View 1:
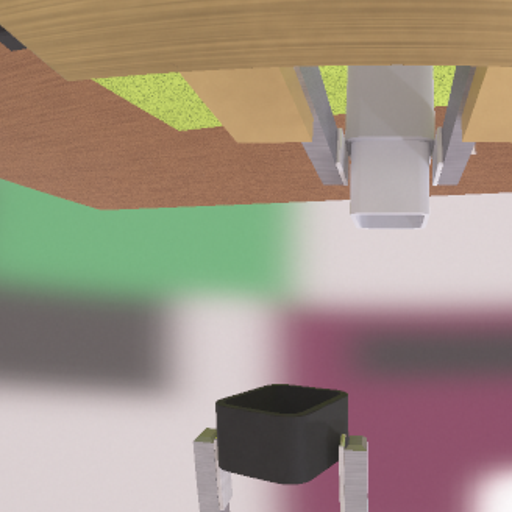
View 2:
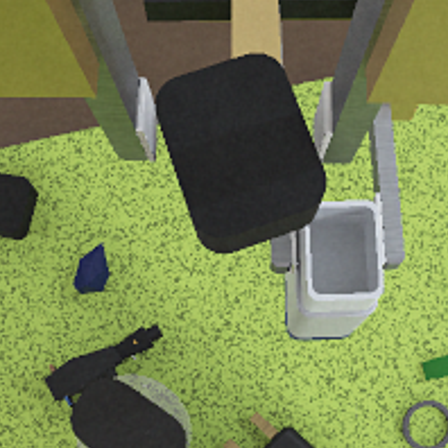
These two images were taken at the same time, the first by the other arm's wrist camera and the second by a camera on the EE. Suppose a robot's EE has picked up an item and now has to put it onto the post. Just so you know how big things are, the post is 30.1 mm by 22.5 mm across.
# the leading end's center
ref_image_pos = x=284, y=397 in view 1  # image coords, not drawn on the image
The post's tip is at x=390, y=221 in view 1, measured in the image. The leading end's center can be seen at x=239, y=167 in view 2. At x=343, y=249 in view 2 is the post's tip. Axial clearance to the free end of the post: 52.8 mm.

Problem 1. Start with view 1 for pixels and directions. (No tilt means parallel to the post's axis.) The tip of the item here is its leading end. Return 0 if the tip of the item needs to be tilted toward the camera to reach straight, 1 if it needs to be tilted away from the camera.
1

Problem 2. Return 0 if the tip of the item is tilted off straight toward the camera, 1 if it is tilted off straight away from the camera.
0

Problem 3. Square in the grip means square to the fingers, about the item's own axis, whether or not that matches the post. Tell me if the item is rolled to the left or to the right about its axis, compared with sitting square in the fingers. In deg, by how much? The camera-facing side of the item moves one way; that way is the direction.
Left, 21°

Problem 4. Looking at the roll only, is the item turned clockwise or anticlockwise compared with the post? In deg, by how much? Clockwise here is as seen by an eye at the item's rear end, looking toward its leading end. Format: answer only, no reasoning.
Anticlockwise, 18°

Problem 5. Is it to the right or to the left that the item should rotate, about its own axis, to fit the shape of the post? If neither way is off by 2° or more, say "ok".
Right

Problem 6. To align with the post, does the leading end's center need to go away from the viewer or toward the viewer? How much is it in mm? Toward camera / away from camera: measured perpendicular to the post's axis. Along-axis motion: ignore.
Away, 3.8 mm

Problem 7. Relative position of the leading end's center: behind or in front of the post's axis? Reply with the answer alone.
In front

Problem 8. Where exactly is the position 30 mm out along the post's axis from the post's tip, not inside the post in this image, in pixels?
x=390, y=321

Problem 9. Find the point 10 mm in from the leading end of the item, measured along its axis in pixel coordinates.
x=285, y=430

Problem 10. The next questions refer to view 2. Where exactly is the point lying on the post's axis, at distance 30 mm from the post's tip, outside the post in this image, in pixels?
x=358, y=221

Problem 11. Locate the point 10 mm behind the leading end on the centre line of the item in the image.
x=239, y=154

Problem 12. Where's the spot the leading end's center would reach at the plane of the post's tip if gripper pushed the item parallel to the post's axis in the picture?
x=240, y=228

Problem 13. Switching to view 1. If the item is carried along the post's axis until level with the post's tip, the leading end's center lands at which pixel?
x=287, y=217

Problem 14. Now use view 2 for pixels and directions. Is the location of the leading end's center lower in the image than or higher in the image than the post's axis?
Higher
